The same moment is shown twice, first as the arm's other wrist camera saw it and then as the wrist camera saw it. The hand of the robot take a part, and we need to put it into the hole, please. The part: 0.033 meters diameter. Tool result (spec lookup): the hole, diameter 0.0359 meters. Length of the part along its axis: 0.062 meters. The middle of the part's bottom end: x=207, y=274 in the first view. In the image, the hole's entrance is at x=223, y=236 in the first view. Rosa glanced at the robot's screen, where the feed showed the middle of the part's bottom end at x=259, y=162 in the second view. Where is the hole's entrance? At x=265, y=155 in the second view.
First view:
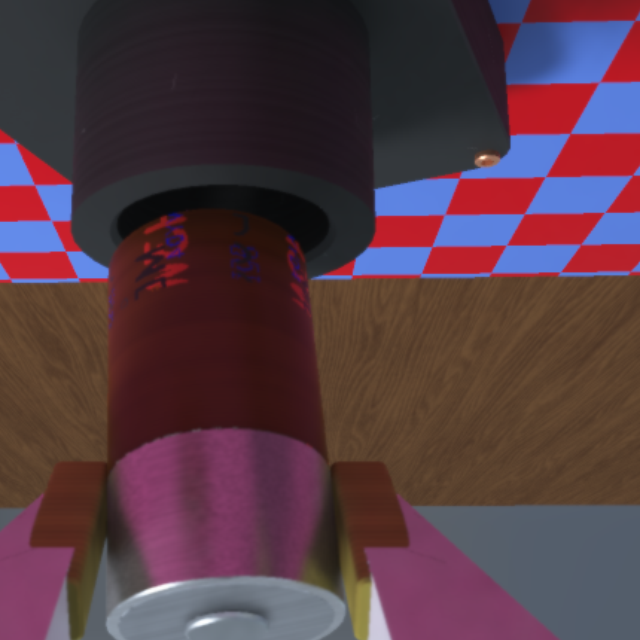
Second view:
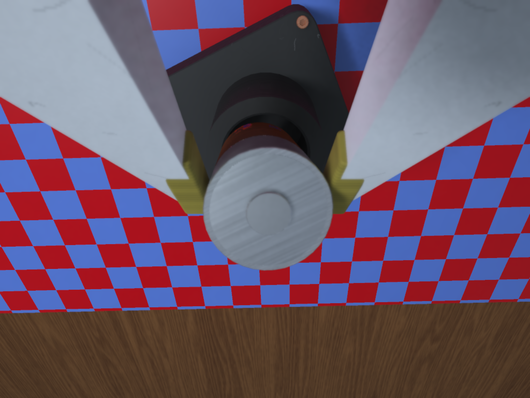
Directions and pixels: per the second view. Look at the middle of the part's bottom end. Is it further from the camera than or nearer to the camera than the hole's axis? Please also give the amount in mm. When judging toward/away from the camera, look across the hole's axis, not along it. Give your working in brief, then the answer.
The second view: leading end at x=259, y=162, hole at x=265, y=155
The first view: leading end at x=207, y=274, hole at x=223, y=236
Let g be the gap along the axis, d the offset away from the second view's camera, and s the offset to the right in the second view
s ≈ -2.6 mm
In the second view it looks 3.0 mm out along the axis: 0.46 g + 0.89 d + 0.02 s = 3.0
In the first view it looks 6.3 mm out along the axis: 0.92 g + 0.4 d = 6.3
Solving: g = 6.9 mm, d = -0.1 mm
=> nearer, 0.1 mm

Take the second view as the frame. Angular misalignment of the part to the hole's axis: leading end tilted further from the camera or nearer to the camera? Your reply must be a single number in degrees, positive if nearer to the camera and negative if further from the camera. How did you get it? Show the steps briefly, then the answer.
If it were straight, the part would be seen about 29° from end-on
It's seen about 12° from end-on
Its back end leans 29 - 12 = 17° nearer to the camera, so its leading end points further from the camera
=> -17

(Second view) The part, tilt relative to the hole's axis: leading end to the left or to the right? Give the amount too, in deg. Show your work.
Leading end at x=259, y=162
50 mm back along its center line: x=266, y=199
If it were straight, that would be at x=257, y=243
The difference has a component of 8.4 px to the right
At about 3.45 px/mm, that's 8.4 / 3.45 = 2.4 mm
Its back end leans asin(2.4 / 50) = 3° that way, so its leading end points to the left
=> left, 3 degrees

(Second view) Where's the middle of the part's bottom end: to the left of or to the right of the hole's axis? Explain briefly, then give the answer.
Leading end at x=259, y=162, hole at x=265, y=155
Gap along the axis ≈ 7.0 mm
Pushed straight in, it lands at x=259, y=155
Its miss has a component of 6.1 px to the left
Scale that way ≈ 2.33 px/mm
Offset = 6.1 / 2.33 = 2.6 mm
=> left
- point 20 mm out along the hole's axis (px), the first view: x=223, y=349
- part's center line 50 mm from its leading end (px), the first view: x=222, y=550
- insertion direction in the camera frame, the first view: [0.00, -0.97, 0.23]
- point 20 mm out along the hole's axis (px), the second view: x=265, y=179
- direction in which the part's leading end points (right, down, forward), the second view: [-0.05, -0.30, 0.95]
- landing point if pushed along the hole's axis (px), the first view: x=207, y=235
